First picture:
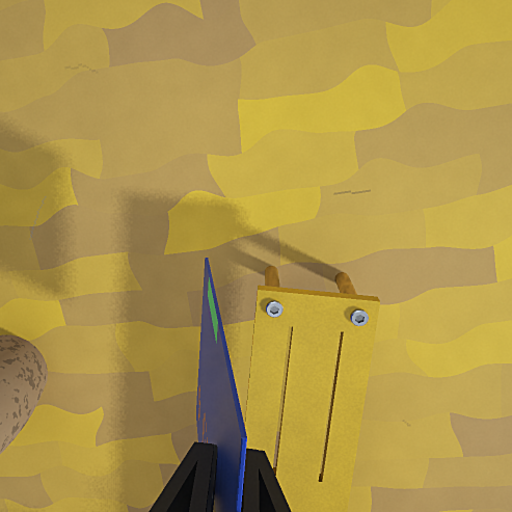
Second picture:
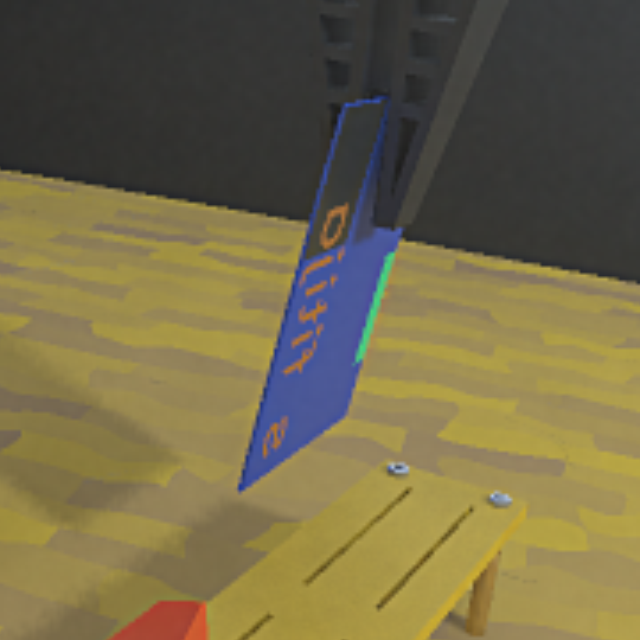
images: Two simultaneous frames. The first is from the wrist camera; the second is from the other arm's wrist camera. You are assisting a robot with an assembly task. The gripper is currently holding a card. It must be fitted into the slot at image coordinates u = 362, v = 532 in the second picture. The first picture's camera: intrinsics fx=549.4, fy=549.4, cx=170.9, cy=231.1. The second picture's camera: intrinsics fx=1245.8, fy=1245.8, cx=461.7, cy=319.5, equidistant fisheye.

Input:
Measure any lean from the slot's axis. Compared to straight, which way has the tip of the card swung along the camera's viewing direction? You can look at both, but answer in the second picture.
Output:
Away from the camera
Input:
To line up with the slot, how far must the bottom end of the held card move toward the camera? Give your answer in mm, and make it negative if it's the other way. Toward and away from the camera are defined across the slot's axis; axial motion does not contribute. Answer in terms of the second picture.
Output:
30.0
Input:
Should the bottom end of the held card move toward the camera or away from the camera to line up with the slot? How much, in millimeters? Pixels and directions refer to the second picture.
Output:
toward, 30.0 mm
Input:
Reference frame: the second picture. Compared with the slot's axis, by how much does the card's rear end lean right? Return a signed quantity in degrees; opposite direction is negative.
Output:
8
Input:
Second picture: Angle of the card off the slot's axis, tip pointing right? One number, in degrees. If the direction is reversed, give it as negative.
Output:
-8
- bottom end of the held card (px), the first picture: (201, 338)
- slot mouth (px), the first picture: (282, 403)
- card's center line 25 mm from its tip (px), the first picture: (207, 381)
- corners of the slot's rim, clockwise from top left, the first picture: (288, 329), (292, 329), (276, 473), (272, 472)
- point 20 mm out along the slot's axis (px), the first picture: (285, 442)
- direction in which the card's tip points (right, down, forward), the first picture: [0.00, -0.27, 0.96]
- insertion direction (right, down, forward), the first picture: [0.15, -0.25, 0.96]
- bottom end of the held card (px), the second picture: (295, 451)
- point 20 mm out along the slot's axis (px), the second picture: (375, 445)
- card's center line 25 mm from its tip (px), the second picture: (322, 355)
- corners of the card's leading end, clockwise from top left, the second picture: (239, 489), (340, 417), (343, 418), (243, 491)
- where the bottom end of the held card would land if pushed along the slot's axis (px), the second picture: (294, 463)
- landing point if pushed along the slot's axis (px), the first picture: (202, 334)
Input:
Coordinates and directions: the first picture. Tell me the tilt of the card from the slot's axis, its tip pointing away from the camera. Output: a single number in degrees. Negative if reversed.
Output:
-1
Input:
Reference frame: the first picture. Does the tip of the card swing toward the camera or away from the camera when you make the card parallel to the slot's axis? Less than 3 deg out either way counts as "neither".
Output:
neither
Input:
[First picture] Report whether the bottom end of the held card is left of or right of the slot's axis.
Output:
left
